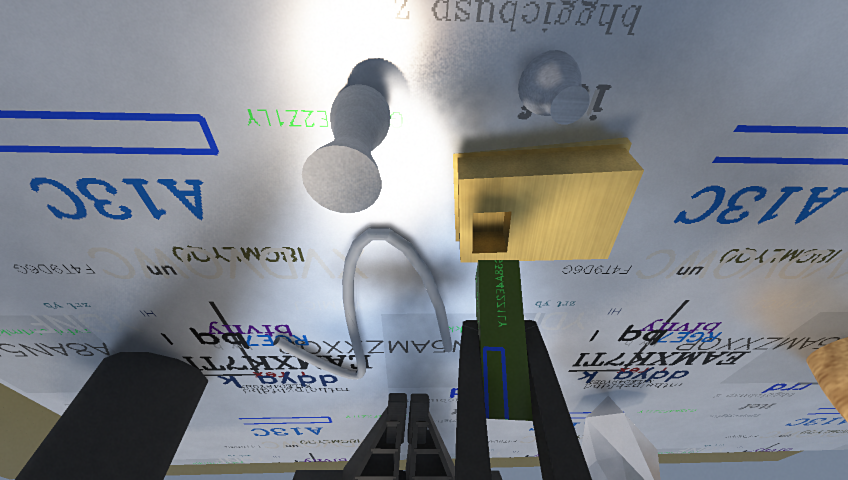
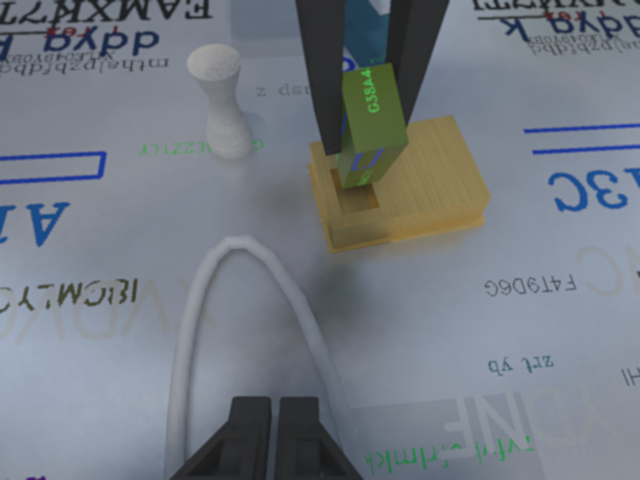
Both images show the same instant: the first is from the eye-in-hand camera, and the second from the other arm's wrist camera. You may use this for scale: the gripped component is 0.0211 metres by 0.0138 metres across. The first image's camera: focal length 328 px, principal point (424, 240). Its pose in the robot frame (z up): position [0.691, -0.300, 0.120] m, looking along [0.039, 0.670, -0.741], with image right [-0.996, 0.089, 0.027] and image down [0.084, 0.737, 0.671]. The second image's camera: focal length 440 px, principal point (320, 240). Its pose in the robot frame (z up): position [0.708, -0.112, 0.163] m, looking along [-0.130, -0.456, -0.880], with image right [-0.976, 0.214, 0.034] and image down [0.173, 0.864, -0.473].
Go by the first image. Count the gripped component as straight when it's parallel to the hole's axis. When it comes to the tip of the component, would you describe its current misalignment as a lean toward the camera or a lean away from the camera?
Toward

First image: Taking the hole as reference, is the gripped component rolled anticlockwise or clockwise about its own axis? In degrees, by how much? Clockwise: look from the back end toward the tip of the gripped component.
Clockwise, 1 deg

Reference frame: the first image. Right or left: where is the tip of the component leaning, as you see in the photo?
right

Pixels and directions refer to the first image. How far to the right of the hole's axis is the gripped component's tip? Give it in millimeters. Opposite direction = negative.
-0.4
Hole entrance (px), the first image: (490, 233)
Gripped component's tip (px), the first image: (495, 269)
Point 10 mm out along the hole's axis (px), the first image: (493, 250)
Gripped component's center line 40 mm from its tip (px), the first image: (501, 387)
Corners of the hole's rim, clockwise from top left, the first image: (472, 213), (511, 211), (507, 252), (472, 253)
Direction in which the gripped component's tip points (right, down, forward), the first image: [0.04, -0.91, 0.40]
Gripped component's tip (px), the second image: (354, 156)
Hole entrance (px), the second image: (354, 188)
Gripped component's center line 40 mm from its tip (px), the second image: (369, 118)
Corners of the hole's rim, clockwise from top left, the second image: (329, 169), (364, 162), (379, 207), (342, 215)
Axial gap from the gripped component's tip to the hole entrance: 20.2 mm
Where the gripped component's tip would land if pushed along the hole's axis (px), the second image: (353, 188)
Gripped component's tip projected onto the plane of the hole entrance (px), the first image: (489, 233)

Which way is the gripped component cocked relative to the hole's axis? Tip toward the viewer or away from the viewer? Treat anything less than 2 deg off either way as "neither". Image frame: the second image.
Away

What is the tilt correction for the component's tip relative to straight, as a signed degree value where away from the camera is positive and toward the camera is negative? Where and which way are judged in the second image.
-23°
